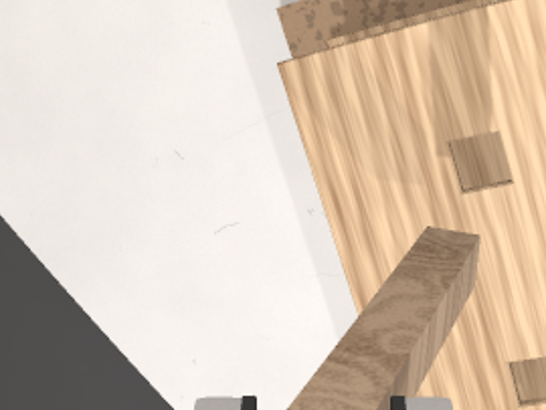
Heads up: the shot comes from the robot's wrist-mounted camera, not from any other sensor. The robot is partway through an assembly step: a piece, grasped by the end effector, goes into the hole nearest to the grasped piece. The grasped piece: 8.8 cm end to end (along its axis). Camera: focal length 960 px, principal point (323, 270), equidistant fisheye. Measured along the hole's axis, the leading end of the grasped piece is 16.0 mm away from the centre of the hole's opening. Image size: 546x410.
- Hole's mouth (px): (479, 162)
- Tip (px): (451, 256)
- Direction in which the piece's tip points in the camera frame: [0.34, -0.37, 0.86]
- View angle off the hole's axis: 18 degrees
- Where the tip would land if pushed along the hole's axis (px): (466, 229)
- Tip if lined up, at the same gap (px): (464, 184)

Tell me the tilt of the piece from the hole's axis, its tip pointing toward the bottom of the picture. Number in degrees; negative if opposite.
0

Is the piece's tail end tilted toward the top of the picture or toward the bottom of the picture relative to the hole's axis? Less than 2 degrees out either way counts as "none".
none

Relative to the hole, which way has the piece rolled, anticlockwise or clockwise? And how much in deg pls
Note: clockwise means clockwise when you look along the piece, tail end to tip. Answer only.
Clockwise, 21 degrees

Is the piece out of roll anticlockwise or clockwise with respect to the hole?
Clockwise

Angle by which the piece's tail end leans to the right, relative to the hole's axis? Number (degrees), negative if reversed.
-1

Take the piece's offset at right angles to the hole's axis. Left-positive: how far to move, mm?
-2 mm

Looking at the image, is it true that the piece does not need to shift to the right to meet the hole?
No

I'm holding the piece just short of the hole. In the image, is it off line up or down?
down

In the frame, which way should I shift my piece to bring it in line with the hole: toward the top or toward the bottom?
top
